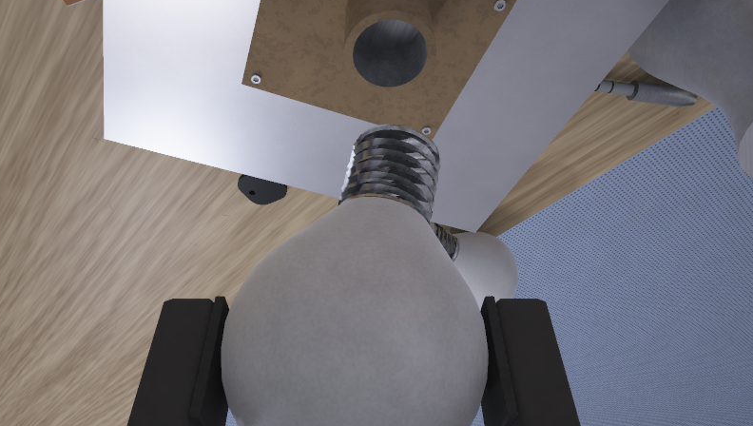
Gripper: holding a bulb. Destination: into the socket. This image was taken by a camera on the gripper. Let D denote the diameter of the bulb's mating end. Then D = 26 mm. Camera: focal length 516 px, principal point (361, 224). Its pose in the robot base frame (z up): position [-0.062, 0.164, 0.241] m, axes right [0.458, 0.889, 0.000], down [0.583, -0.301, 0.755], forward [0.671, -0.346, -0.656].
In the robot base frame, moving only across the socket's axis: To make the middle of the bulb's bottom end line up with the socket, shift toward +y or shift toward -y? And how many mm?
0 mm
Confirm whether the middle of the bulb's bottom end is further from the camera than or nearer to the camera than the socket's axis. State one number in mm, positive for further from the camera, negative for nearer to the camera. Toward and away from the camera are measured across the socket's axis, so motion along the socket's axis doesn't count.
1
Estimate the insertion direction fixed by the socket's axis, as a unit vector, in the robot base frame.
[0.00, 0.00, -1.00]
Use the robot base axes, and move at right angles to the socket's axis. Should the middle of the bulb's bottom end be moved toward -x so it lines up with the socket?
Yes
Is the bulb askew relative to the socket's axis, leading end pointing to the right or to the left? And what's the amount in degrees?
Right, 12 degrees
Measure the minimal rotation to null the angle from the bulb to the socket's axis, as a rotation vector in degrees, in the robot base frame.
[-14, -2, 0]
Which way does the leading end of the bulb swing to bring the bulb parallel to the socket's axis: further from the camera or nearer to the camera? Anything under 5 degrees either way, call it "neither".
Further
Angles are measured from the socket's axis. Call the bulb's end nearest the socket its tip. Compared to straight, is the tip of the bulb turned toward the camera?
Yes
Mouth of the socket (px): (390, 55)
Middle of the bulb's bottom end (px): (397, 153)
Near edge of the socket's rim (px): (387, 19)
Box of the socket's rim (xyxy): [352, 19, 427, 87]
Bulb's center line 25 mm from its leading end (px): (382, 223)
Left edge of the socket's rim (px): (353, 58)
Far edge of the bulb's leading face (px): (399, 179)
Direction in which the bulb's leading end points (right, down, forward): [0.20, -0.82, 0.54]
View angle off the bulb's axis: 49 degrees
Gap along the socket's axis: 51 mm
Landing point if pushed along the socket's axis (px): (390, 57)
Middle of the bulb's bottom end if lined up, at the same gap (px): (396, 150)
